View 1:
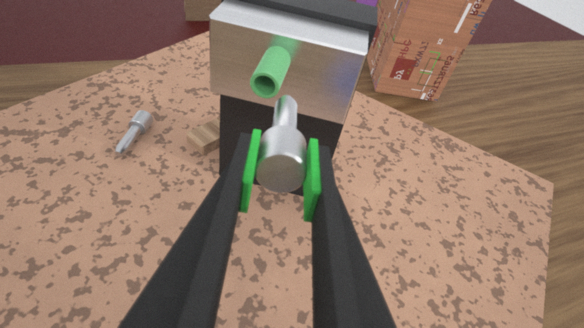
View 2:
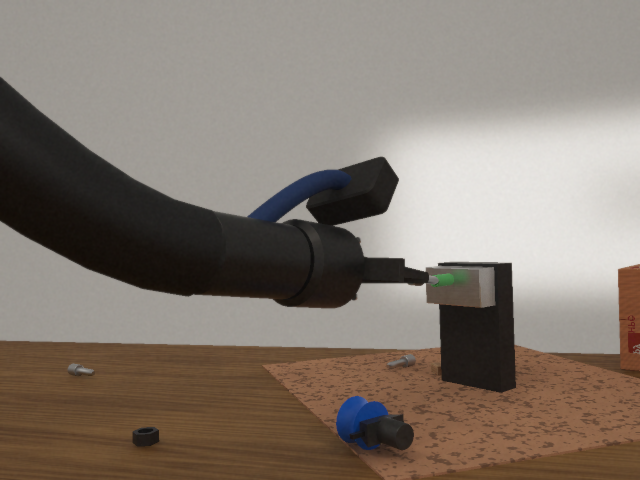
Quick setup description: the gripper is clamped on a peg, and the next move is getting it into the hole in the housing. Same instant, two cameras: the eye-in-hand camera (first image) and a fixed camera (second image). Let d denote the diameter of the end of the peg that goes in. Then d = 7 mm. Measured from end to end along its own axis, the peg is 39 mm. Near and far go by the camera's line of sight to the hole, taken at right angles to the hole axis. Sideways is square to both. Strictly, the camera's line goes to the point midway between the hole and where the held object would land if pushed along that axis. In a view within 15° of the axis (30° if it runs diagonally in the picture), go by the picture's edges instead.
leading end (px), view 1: (286, 100)
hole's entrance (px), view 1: (264, 85)
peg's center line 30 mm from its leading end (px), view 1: (282, 152)
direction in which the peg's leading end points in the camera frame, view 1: [0.03, -0.60, 0.80]
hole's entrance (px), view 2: (434, 281)
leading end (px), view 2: (436, 280)
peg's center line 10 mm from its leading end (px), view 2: (430, 279)
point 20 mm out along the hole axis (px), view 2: (418, 283)
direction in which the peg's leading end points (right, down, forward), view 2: [0.67, 0.11, 0.74]
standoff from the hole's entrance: 8.0 mm
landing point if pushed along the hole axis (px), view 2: (442, 279)
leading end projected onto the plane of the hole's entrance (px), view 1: (291, 88)
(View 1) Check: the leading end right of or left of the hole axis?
right
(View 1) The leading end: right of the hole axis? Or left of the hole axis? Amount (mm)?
right, 8.8 mm
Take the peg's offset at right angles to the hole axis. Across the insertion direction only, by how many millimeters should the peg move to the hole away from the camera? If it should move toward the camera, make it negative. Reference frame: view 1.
+3.5 mm
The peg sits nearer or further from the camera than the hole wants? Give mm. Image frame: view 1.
Nearer, 3.5 mm.
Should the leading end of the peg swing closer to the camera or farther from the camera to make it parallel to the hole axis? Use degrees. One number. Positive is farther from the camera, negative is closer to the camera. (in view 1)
-10
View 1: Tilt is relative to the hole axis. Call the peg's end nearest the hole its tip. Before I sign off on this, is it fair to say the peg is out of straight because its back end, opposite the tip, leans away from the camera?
No
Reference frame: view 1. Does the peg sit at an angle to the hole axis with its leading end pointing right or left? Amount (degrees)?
left, 6°
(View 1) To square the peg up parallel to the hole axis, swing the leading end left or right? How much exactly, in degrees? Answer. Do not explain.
right, 6°
